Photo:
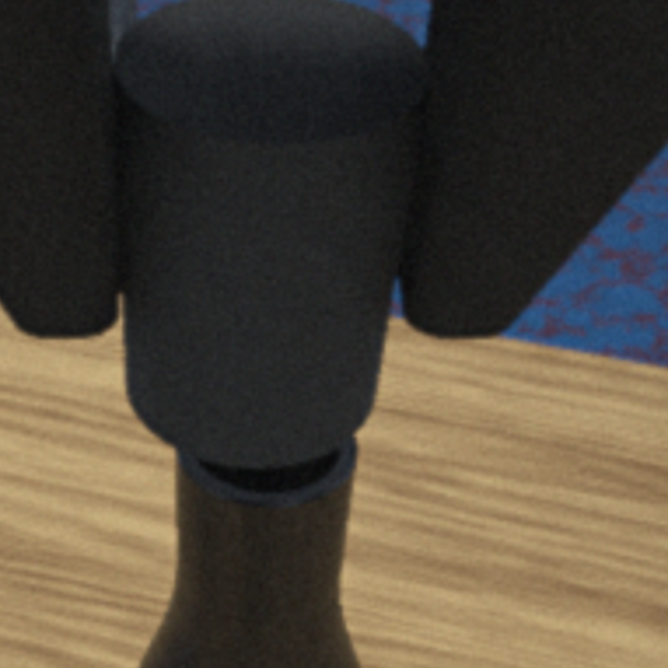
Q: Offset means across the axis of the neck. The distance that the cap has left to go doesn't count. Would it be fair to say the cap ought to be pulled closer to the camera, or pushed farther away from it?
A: pushed

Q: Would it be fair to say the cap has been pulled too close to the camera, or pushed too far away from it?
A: pulled

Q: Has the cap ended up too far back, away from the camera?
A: No

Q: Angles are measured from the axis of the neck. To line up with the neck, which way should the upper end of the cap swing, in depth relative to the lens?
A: Away from the lens

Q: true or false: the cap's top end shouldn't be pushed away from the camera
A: false

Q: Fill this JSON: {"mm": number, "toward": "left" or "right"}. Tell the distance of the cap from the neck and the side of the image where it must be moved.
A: {"mm": 1.5, "toward": "right"}

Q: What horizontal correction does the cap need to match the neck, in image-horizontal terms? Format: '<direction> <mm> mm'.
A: right 1.5 mm
